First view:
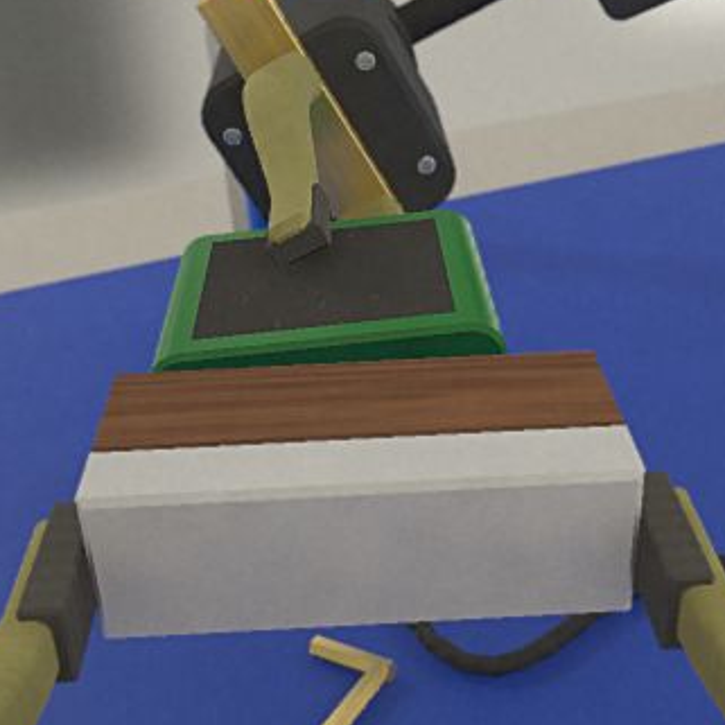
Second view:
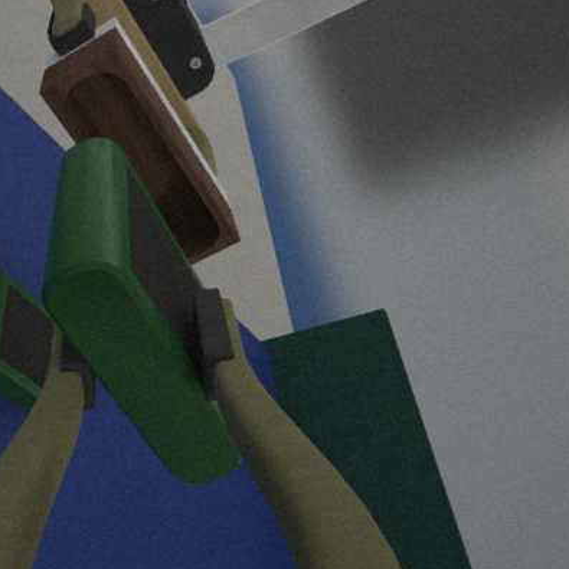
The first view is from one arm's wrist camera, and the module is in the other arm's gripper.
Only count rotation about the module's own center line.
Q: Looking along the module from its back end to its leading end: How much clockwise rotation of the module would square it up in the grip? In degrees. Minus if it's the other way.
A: 24

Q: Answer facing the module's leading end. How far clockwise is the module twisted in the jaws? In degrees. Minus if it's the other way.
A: 24

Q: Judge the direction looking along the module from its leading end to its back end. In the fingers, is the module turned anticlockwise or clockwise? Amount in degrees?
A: 24 degrees clockwise

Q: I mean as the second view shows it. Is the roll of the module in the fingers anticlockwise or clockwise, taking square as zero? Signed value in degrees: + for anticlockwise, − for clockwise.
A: 24
